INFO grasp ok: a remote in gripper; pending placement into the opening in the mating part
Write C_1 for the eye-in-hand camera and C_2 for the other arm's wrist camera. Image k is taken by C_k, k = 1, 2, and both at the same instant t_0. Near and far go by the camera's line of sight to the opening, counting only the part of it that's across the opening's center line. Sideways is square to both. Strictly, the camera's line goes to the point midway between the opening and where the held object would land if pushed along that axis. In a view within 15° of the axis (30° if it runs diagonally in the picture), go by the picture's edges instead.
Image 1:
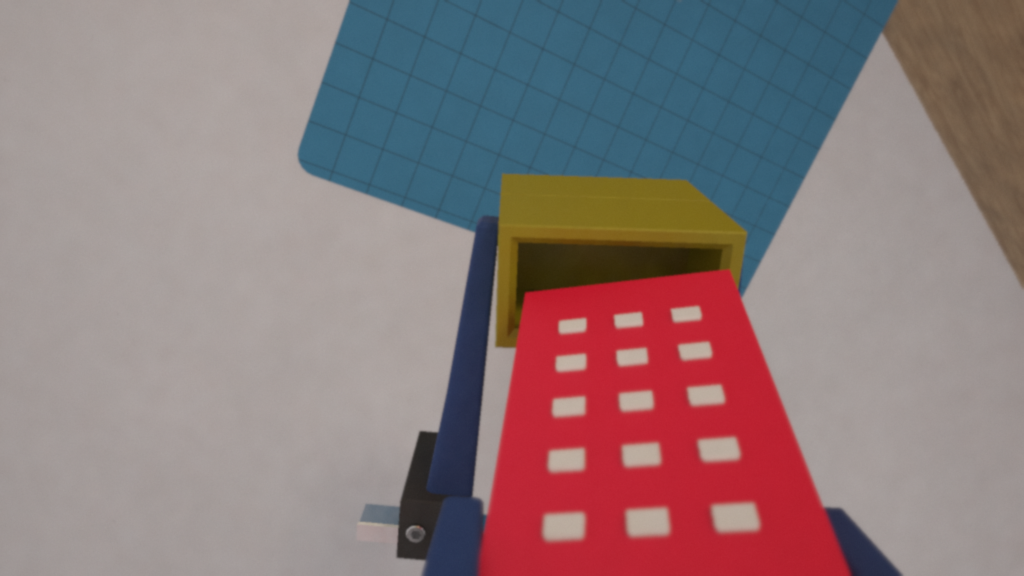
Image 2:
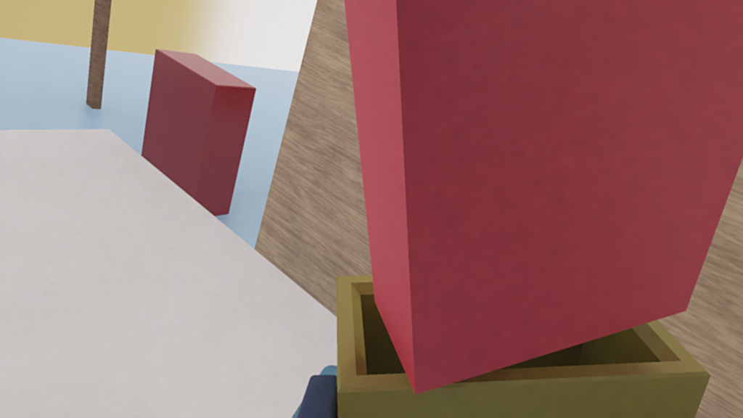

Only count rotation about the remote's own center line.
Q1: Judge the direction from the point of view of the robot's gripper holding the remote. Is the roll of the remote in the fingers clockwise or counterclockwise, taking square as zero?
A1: counterclockwise
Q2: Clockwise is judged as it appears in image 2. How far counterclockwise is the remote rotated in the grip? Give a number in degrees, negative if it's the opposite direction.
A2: 12
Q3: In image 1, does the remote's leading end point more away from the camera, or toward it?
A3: away
